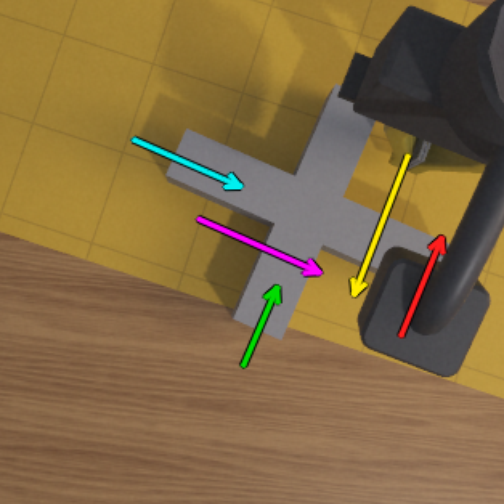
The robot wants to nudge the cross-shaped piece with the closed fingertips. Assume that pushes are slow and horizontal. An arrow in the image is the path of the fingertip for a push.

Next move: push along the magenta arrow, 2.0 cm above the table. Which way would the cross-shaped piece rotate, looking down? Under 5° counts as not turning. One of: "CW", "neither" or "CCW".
CCW
